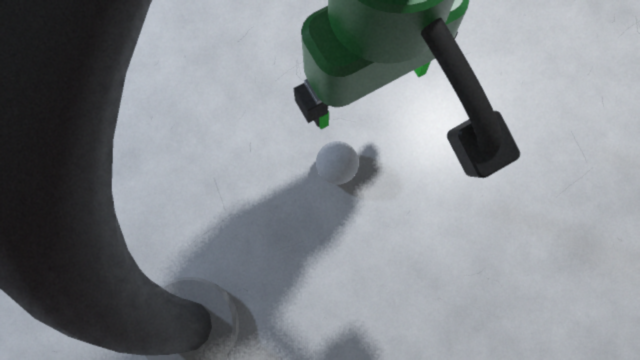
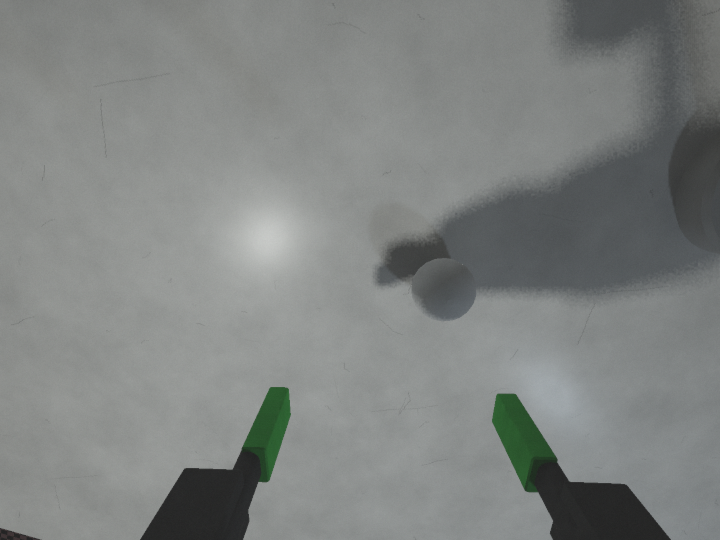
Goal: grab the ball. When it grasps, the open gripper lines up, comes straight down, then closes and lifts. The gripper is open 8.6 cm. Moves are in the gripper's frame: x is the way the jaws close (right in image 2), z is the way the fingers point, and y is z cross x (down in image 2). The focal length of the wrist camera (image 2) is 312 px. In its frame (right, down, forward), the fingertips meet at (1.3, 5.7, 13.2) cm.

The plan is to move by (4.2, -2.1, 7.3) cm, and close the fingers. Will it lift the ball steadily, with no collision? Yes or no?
No

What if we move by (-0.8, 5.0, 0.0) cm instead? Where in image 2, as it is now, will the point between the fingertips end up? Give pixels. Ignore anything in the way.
(369, 490)

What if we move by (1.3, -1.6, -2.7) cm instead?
(438, 423)

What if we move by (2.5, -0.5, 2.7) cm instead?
(437, 358)

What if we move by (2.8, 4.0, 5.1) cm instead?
(428, 399)
